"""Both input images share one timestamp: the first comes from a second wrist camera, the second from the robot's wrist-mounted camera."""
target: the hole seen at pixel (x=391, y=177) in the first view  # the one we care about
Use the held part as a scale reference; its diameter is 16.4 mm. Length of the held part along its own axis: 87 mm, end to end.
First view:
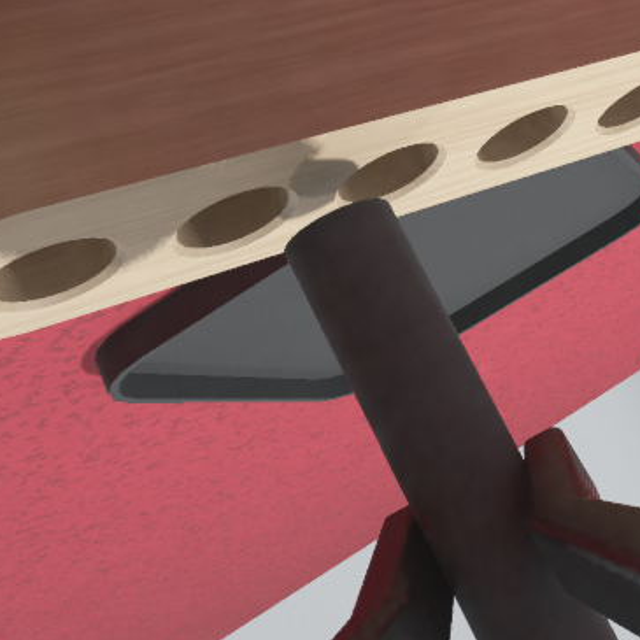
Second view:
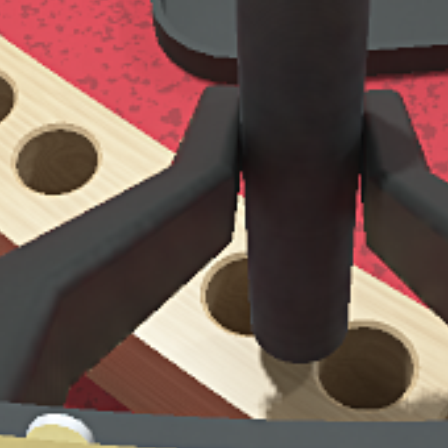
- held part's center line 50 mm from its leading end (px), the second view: [301, 128]
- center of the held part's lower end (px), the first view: [337, 229]
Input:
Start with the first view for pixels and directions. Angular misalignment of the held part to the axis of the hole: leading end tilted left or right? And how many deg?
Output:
left, 1 degree
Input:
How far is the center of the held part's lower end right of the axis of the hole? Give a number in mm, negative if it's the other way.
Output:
-10
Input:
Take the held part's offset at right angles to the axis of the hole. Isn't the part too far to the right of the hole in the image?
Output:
No
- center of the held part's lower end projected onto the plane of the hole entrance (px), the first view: [318, 190]
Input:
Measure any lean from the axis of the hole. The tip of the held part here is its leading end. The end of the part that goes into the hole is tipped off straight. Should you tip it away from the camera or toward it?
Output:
away
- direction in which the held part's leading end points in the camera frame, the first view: [-0.47, -0.86, 0.21]
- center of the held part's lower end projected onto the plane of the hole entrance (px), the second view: [299, 340]
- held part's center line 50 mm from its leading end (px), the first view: [501, 549]
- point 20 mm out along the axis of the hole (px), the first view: [449, 291]
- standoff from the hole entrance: 6 mm
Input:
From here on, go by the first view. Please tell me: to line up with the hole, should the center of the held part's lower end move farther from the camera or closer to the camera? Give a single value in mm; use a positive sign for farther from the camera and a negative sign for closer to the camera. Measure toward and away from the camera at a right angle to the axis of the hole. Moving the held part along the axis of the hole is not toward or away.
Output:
8
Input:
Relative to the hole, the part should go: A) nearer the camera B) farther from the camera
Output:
B
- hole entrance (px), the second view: [251, 293]
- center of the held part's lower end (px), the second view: [299, 322]
